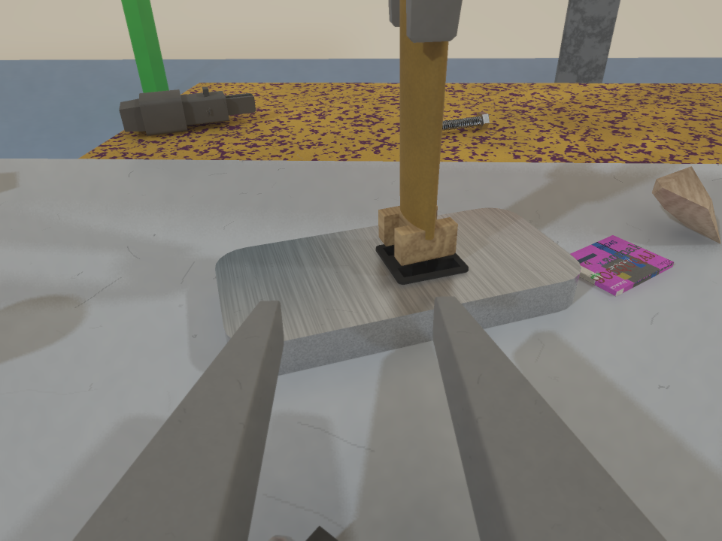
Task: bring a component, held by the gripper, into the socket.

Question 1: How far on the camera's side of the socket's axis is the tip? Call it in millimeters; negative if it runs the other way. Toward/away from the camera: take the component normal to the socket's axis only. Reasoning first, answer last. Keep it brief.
Tip at (415, 246), socket at (420, 256)
Gap along the axis ≈ 2.6 mm
Pushed straight in, it lands at (415, 253)
Its miss has a component of 2.9 px further from the camera
Scale that way ≈ 1.57 px/mm
Offset = 2.9 / 1.57 = 1.8 mm
Answer: -1.8
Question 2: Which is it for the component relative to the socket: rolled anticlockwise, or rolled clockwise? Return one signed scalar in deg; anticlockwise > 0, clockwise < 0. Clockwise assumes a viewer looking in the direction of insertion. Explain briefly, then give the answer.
Across its tip, its midline runs from (390, 252) to (440, 241)
Matched to the socket, that would run from (390, 251) to (440, 242)
So it's rolled about 2° anticlockwise
Answer: 2
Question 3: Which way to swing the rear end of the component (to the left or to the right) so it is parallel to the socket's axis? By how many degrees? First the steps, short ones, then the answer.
Tip at (415, 246)
50 mm back along its center line: (421, 88)
If it were straight, that would be at (422, 87)
The difference has a component of 1.5 px to the left
At about 3.7 px/mm, that's 1.5 / 3.7 = 0.4 mm
Its rear end leans asin(0.4 / 50) = 0° that way
Answer: 0°
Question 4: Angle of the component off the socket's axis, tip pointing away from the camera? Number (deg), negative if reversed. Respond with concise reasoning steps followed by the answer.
Tip at (415, 246)
50 mm back along its center line: (421, 88)
If it were straight, that would be at (422, 87)
The difference has a component of 0.3 px nearer to the camera
At about 0.89 px/mm, that's 0.3 / 0.89 = 0.3 mm
Its rear end leans asin(0.3 / 50) = 0° that way
Answer: 0
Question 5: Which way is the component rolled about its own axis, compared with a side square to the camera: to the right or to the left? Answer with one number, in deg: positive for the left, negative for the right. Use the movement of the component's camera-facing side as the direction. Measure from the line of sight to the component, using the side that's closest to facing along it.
-26
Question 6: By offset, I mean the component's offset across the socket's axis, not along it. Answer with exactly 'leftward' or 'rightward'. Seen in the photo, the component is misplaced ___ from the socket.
leftward
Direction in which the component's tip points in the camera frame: [0.03, 0.84, 0.54]
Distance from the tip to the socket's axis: 2.5 mm
